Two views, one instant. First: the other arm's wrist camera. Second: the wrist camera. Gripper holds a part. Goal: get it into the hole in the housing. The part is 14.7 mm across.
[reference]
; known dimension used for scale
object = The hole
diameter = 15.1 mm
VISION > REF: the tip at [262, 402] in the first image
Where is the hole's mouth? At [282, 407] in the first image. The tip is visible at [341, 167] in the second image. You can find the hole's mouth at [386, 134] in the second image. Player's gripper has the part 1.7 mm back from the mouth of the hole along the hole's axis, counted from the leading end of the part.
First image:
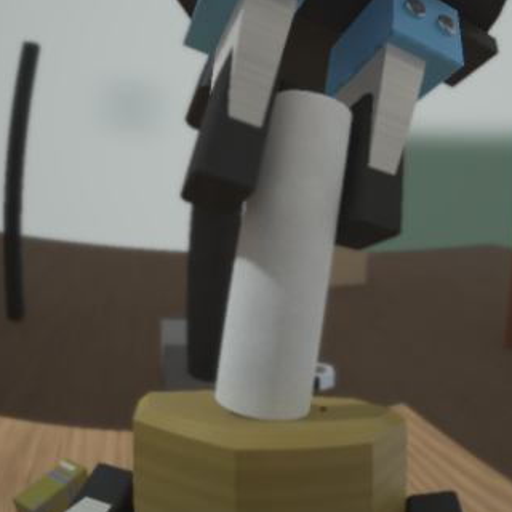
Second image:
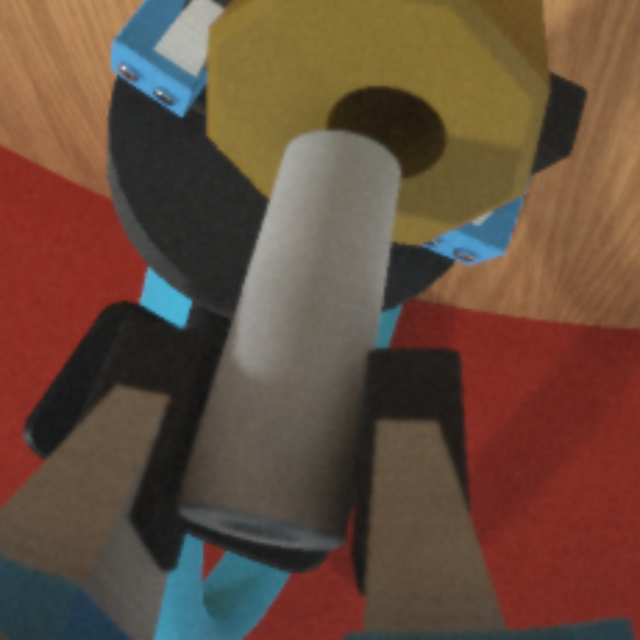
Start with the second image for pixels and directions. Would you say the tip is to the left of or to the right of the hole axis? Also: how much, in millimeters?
left, 4 mm
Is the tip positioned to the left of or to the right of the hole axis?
left
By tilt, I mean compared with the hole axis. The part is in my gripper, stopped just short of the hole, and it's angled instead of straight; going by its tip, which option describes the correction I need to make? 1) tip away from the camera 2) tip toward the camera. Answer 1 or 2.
1
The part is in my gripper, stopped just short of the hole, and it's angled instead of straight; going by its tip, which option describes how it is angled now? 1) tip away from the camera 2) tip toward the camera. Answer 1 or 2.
2
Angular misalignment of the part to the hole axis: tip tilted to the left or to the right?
left
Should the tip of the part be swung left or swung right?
It should be swung right.
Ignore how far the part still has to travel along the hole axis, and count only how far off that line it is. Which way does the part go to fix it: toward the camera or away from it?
Toward the camera, 6 mm.
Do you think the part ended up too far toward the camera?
No
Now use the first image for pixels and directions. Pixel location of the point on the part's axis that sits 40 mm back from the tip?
[299, 160]
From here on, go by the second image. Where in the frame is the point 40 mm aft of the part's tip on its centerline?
[277, 451]
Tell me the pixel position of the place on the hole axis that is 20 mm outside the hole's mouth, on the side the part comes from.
[355, 238]
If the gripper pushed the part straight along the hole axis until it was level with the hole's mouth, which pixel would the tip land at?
[344, 159]
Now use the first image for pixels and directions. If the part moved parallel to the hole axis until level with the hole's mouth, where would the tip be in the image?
[262, 413]
